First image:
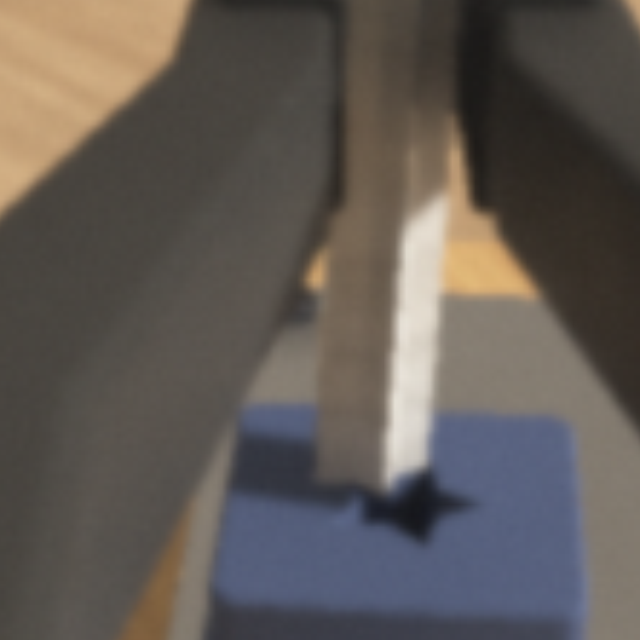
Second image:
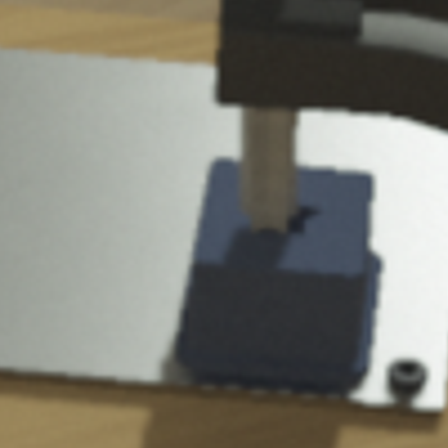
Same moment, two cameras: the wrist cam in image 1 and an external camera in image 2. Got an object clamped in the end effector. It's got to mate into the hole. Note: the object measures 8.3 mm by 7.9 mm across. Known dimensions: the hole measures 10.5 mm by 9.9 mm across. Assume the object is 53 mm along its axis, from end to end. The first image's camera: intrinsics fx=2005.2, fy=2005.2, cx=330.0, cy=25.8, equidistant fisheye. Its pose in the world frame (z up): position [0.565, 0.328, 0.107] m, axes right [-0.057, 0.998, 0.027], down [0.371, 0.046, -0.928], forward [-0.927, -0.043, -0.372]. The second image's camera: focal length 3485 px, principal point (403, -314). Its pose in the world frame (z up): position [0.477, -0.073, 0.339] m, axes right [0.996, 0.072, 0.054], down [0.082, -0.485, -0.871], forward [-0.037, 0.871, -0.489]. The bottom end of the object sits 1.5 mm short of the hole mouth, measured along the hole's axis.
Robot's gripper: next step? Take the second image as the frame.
Roll the object 4.2 deg clockwise, as seen from its tail end. Shift the object 2.3 mm to the right and 2.7 mm further from the camera. Then guide it straight in.
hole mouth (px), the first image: (402, 500)
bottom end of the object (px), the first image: (364, 465)
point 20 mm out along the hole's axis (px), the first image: (416, 254)
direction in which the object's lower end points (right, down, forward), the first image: [-0.05, 0.94, 0.34]
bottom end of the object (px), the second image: (269, 217)
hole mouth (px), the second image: (285, 214)
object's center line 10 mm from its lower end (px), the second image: (269, 161)
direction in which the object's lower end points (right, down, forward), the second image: [-0.02, 0.88, 0.47]
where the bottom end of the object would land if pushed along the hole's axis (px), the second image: (268, 225)
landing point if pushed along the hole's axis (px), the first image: (363, 481)
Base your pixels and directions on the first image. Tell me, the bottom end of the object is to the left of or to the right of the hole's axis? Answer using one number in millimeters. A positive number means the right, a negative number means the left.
-2.9
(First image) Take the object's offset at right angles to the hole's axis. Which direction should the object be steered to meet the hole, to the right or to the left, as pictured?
It should be steered to the right.
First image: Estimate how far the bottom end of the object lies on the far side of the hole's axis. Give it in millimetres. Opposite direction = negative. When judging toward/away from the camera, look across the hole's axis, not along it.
2.1
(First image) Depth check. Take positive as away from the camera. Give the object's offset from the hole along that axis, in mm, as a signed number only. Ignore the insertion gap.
+2.1
